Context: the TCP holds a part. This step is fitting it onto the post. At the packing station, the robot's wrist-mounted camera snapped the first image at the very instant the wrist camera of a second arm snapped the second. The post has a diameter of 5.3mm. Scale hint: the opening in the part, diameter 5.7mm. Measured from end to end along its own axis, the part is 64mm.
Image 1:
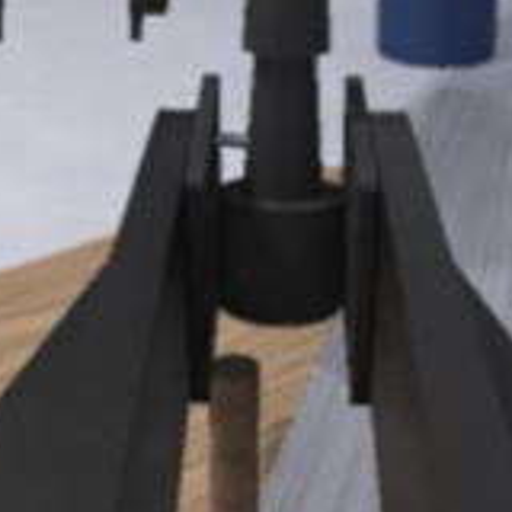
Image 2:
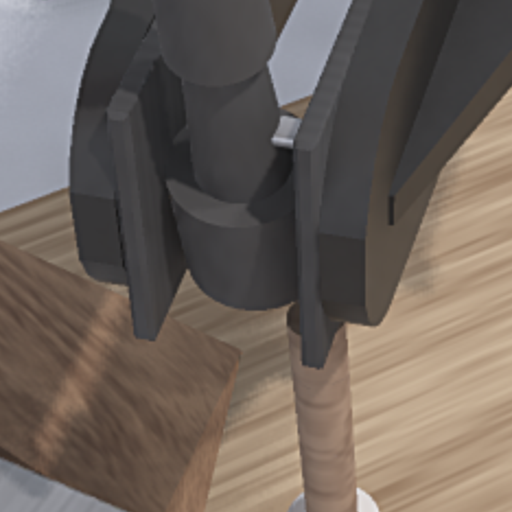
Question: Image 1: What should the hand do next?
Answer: Tilt the part's top 7° toward the viewer, pivoting on its leading end. Shift the part 4.5 mm to the left. Then guide it straight on.
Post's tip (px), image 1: [234, 366]
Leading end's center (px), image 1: [279, 303]
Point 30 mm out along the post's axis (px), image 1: [235, 85]
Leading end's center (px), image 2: [260, 251]
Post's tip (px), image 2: [316, 316]
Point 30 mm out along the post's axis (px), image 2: [293, 48]
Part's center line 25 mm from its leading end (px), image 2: [219, 45]
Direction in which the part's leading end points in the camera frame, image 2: [0.02, 0.45, 0.90]
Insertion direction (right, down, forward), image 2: [-0.01, 0.55, 0.83]
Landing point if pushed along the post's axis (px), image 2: [267, 309]
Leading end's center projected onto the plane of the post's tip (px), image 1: [278, 367]
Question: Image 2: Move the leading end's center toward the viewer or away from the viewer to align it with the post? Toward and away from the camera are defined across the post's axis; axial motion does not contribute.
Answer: Toward
